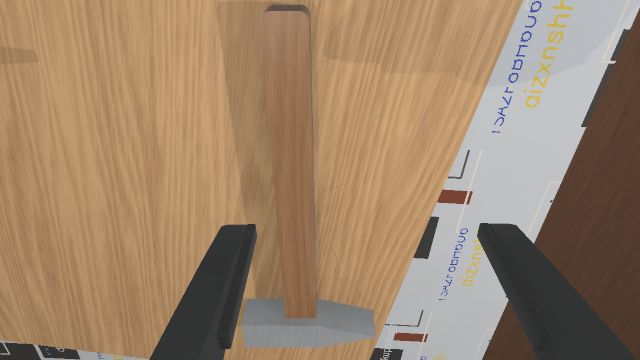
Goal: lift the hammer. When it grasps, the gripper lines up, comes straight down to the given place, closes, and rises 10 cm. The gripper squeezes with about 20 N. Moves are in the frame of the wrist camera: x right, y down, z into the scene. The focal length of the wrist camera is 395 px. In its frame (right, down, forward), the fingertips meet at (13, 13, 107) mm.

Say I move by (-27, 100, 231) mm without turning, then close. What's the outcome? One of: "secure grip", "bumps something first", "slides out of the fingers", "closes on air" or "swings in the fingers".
bumps something first
